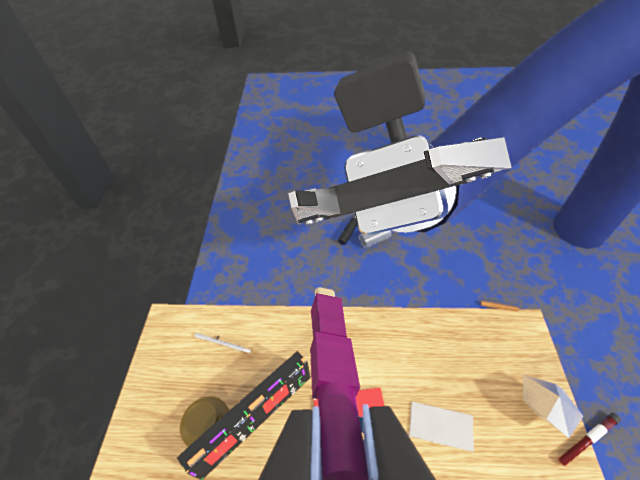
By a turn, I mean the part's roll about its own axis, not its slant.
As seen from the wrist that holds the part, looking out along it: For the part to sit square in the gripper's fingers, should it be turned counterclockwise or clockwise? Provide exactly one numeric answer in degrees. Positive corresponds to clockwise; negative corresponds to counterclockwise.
-19
